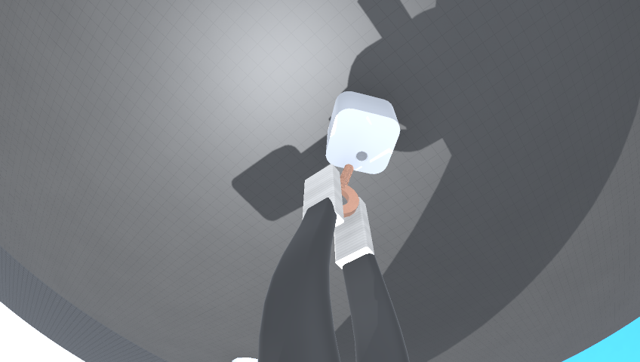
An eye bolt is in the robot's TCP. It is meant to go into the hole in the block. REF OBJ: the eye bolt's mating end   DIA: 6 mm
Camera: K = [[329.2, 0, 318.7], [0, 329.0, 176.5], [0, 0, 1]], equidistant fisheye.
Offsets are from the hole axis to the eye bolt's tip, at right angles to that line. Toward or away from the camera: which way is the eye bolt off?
Away from the camera

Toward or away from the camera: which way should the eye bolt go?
Toward the camera

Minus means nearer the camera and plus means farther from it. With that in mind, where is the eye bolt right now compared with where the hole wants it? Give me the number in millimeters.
+7 mm

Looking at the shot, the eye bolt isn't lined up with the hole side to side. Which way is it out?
Left

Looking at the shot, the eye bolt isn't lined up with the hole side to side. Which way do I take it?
Right

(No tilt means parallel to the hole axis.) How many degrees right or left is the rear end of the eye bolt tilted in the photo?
14° left.

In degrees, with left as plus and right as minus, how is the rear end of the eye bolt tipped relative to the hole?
+14°
